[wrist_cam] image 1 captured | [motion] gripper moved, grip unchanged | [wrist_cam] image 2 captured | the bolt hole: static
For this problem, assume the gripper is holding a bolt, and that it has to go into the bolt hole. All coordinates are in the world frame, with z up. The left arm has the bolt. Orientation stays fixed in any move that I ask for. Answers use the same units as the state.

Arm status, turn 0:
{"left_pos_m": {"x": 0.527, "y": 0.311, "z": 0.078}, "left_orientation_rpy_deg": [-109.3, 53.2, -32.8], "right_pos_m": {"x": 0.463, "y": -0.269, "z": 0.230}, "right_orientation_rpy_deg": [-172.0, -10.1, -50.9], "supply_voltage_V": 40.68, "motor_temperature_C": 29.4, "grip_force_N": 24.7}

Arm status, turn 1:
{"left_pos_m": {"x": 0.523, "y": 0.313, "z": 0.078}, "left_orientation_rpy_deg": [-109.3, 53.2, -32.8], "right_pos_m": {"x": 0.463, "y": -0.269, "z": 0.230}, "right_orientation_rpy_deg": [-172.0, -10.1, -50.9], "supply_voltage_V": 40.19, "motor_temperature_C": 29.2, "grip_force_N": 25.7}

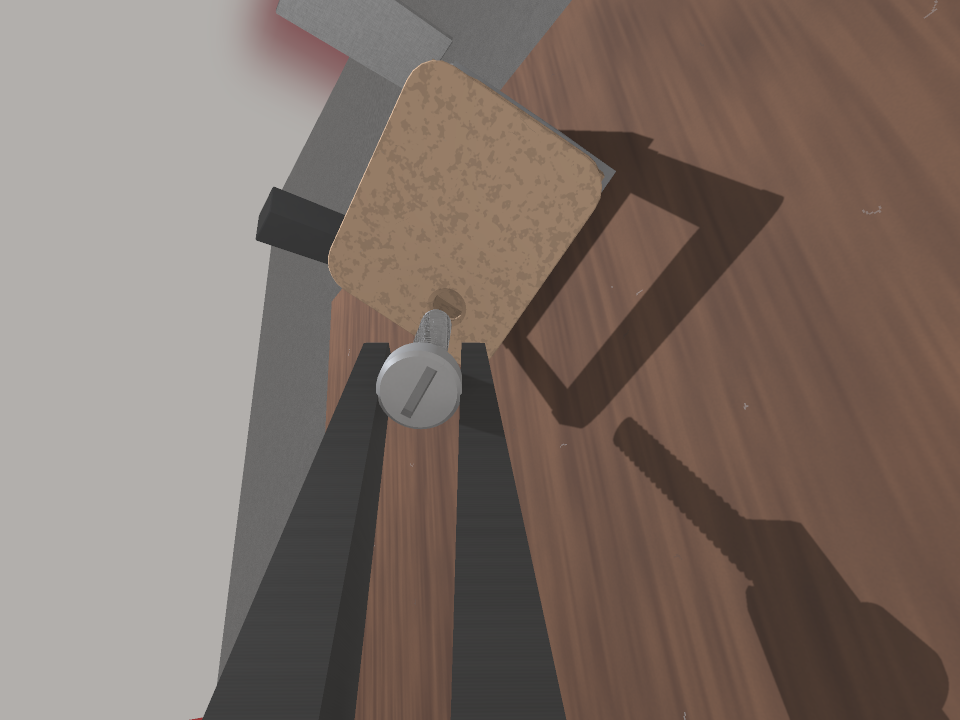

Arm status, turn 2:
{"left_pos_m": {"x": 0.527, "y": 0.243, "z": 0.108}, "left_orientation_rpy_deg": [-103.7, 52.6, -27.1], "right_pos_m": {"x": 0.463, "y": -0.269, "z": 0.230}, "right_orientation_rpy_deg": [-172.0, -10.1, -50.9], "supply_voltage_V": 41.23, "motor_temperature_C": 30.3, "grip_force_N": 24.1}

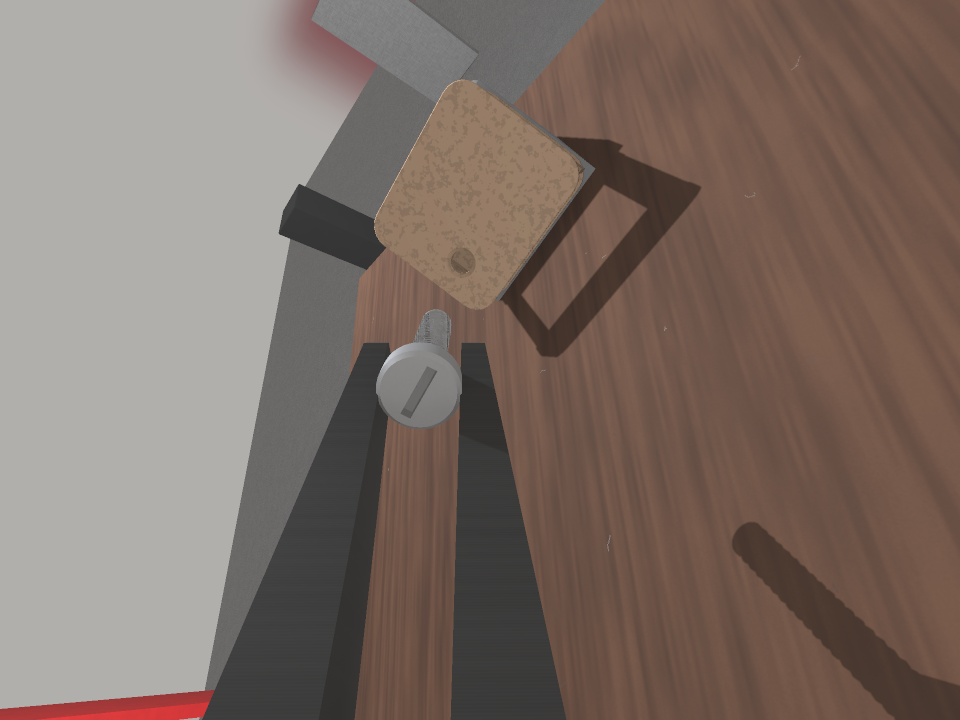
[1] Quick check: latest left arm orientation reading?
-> [-103.7, 52.6, -27.1]
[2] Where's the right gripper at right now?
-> {"x": 0.463, "y": -0.269, "z": 0.230}
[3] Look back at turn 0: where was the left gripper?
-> {"x": 0.527, "y": 0.311, "z": 0.078}
